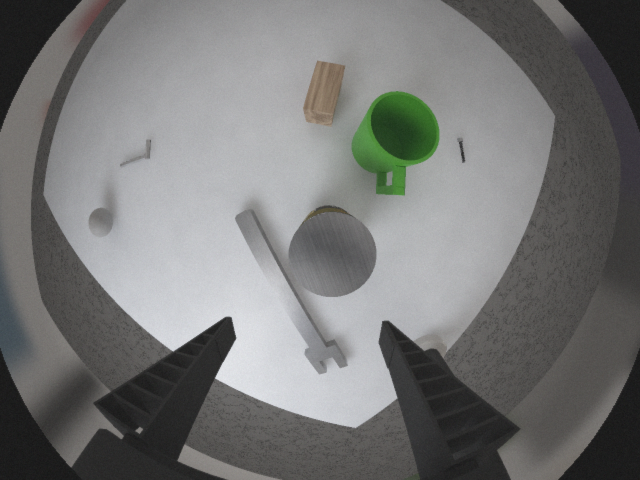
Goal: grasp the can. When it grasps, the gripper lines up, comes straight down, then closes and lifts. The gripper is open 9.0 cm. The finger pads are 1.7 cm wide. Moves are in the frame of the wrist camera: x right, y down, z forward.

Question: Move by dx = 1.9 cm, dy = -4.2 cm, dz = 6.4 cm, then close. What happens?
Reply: It's held firmly, and lifts cleanly.

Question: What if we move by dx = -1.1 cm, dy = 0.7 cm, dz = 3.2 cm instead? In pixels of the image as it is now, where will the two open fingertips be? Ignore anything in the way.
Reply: (237, 318) and (354, 323)

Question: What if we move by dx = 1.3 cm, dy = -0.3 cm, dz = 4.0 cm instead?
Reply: (268, 306) and (382, 306)
